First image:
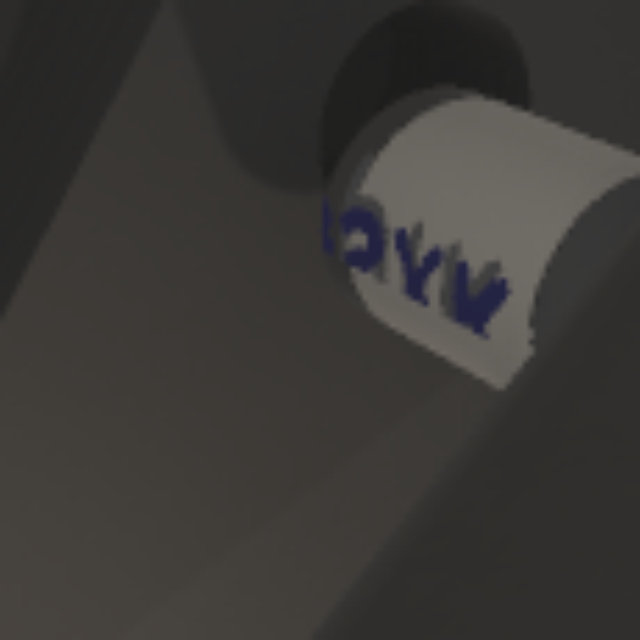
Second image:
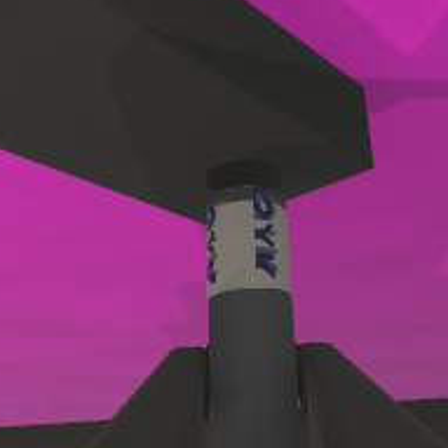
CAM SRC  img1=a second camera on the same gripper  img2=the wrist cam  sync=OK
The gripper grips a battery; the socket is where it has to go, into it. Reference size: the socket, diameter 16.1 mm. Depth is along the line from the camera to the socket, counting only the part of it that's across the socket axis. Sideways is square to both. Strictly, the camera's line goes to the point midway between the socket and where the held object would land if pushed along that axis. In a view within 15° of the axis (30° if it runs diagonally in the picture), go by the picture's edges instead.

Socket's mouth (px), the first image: (431, 121)
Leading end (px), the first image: (425, 202)
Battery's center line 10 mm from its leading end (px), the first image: (533, 254)
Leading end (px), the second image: (245, 201)
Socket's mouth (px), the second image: (245, 179)
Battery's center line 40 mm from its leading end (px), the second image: (255, 432)
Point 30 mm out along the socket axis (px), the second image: (251, 332)
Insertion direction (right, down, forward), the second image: [-0.03, -0.93, 0.38]
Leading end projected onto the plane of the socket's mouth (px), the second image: (244, 164)
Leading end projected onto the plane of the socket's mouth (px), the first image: (353, 168)
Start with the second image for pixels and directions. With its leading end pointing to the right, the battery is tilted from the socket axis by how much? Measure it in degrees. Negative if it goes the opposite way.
0
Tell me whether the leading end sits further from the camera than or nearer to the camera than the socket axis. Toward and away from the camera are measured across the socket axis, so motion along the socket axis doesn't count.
Nearer
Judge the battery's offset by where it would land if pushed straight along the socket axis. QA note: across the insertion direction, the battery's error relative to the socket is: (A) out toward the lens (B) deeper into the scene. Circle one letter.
A
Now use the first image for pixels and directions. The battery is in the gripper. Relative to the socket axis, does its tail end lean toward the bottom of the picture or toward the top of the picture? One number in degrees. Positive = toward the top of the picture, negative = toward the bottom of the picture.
0
